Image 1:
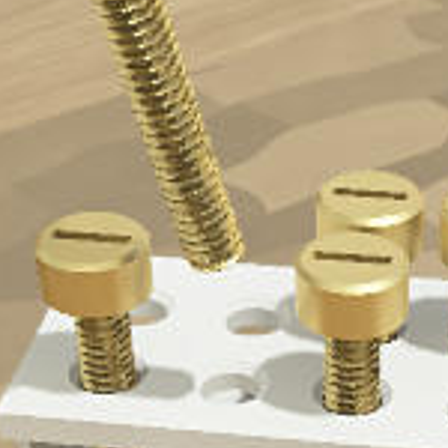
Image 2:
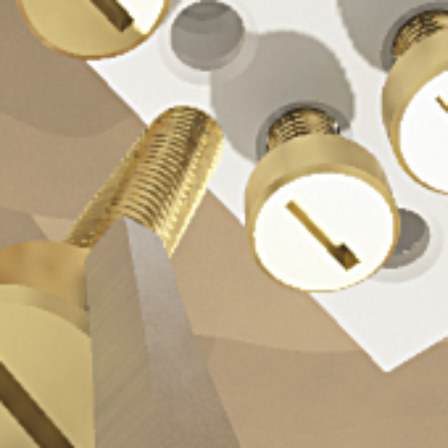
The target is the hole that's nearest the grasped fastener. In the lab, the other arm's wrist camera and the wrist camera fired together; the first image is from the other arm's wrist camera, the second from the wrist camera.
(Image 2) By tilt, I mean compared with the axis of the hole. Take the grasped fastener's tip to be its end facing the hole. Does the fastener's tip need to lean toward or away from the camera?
It needs to lean toward the camera.

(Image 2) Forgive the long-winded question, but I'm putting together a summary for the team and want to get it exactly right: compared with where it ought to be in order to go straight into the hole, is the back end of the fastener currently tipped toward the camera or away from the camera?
Toward

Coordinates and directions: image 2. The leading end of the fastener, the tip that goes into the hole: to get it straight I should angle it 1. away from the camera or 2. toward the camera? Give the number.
2

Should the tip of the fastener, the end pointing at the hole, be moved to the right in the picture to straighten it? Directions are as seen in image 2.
No

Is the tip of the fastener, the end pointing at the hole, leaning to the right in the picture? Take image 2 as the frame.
Yes

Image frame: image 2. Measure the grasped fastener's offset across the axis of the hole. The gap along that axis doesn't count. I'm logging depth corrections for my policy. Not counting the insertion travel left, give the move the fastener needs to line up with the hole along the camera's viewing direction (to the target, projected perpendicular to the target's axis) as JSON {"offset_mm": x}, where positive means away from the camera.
{"offset_mm": -4}

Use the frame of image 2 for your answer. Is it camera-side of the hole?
No.

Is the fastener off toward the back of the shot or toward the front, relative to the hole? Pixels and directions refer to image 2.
Toward the back

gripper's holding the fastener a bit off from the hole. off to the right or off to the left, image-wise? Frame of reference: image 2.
to the left
